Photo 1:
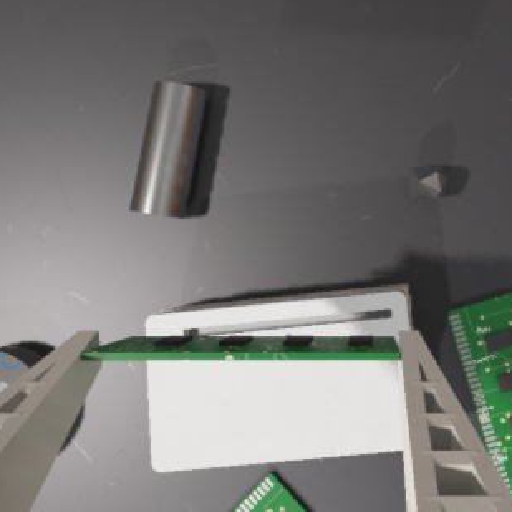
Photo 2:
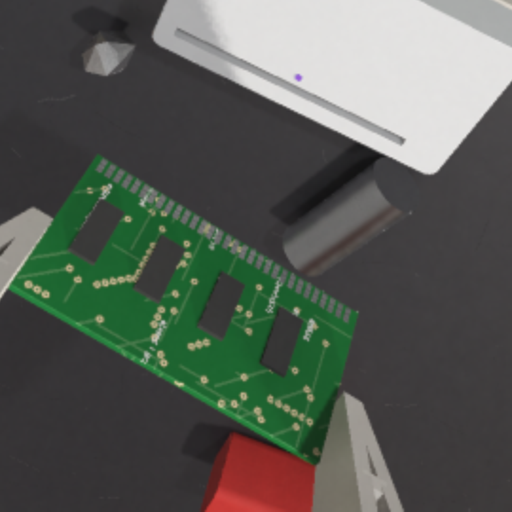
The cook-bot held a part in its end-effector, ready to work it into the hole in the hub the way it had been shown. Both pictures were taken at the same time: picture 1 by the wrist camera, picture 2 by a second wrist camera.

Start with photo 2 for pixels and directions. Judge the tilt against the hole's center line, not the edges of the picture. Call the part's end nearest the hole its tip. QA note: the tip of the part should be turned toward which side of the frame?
Left
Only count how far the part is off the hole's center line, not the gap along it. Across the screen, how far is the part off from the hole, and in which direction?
3 mm to the left
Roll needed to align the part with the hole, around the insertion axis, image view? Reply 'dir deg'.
ccw 6
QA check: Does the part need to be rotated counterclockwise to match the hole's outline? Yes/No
Yes
